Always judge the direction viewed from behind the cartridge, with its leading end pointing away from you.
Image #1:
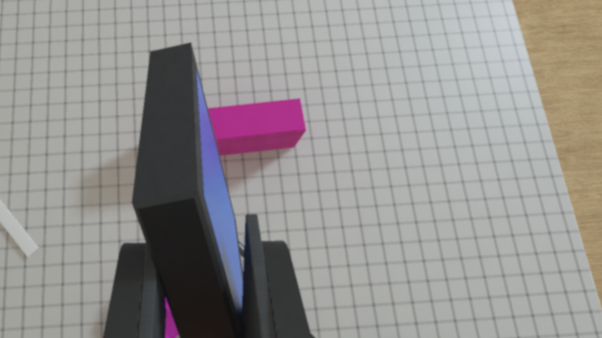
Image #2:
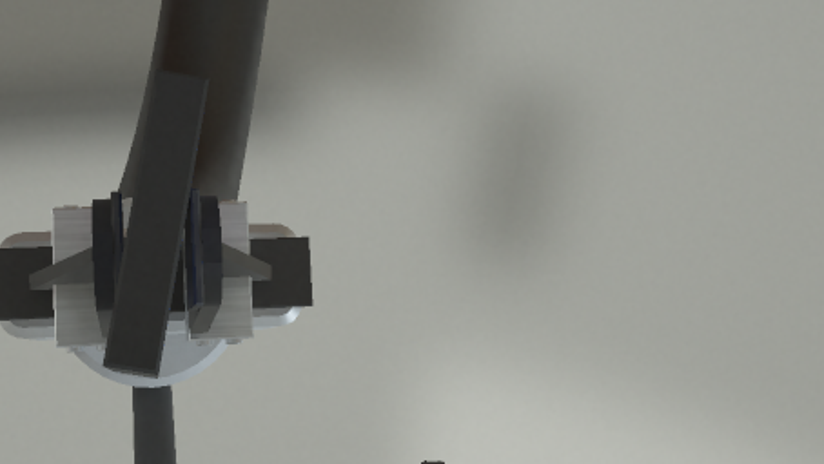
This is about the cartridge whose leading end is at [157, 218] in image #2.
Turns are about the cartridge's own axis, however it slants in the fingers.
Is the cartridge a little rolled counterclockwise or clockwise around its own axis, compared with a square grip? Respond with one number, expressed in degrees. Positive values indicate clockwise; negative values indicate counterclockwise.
-12
